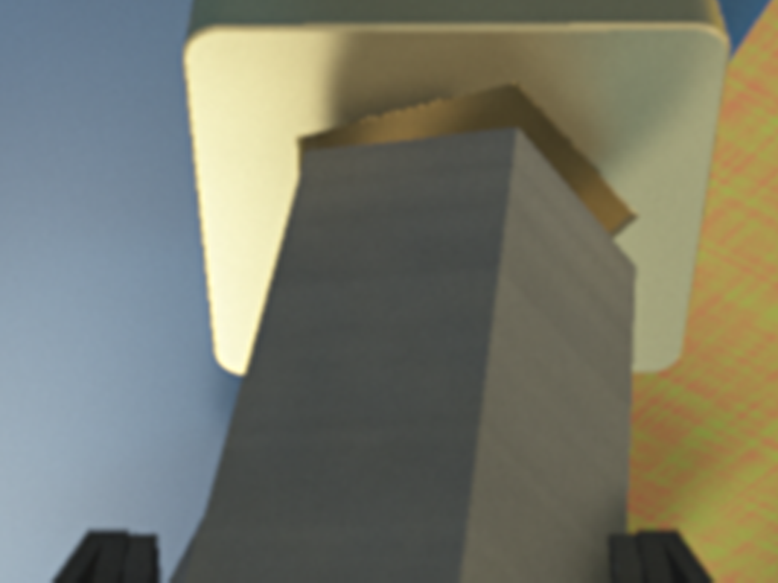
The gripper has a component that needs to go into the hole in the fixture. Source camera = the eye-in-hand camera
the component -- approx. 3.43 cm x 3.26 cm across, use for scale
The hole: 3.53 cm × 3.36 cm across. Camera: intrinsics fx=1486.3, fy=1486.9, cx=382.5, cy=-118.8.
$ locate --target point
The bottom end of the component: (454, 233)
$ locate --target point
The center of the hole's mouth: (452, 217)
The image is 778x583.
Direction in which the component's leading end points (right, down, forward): [0.16, -0.59, 0.79]
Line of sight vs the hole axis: 46.4 degrees
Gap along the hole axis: 4.0 mm
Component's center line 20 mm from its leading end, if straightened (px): (463, 403)
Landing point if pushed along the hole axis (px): (452, 204)

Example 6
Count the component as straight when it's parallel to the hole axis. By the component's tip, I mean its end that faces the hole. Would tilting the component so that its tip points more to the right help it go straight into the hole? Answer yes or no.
no

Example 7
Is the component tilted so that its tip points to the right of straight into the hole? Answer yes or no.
yes

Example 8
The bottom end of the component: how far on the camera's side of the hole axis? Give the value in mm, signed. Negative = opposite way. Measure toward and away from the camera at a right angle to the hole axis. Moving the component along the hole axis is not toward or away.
+1.9

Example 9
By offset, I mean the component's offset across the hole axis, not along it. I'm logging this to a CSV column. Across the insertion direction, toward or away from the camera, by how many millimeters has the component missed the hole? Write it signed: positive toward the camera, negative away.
1.9

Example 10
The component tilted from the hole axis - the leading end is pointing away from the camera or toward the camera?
Toward
